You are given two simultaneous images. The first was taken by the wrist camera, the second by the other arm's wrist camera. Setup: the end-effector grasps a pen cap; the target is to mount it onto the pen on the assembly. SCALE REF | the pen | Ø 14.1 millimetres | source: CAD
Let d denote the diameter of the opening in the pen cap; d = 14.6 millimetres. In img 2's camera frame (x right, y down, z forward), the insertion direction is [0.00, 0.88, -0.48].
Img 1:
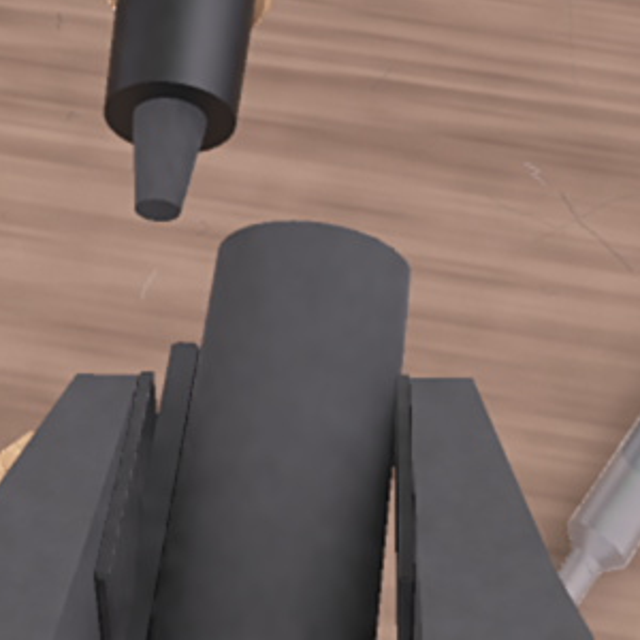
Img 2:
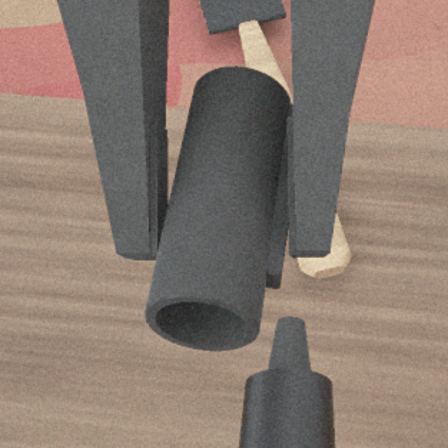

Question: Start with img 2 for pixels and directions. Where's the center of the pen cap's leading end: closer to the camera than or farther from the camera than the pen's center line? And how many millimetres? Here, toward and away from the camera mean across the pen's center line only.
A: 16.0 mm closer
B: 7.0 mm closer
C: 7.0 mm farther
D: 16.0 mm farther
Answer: C
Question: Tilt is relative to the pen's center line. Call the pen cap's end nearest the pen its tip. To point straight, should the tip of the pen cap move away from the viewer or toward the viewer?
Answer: away
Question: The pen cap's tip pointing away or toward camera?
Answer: toward
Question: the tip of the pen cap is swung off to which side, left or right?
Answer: left
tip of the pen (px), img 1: (157, 210)
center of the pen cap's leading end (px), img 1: (314, 262)
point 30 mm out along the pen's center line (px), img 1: (111, 547)
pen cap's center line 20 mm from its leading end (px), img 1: (285, 478)
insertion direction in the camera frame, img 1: [0.03, -0.79, 0.61]
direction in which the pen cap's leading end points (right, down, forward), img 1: [0.10, -0.83, 0.55]
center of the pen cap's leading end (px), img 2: (201, 325)
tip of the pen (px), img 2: (290, 322)
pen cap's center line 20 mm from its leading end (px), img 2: (220, 221)
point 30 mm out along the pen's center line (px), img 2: (295, 158)
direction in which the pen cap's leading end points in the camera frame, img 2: [-0.08, 0.84, -0.53]
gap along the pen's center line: 2.0 mm
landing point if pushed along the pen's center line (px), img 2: (200, 337)
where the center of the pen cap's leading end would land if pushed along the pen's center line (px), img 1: (315, 242)
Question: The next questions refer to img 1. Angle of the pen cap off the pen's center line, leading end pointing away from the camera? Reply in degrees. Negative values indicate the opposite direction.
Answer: -4.2
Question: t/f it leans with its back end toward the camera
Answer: false
